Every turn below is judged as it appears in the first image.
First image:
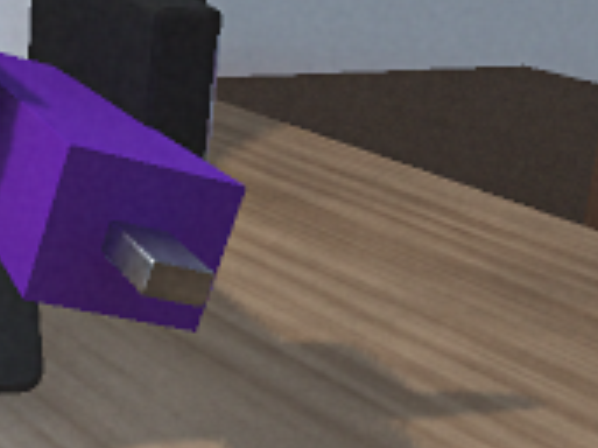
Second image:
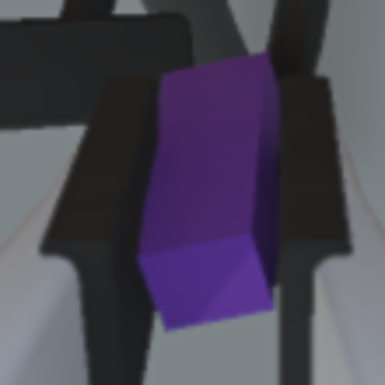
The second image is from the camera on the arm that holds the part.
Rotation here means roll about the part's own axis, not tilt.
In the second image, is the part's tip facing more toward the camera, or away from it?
Away
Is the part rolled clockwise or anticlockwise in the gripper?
Clockwise
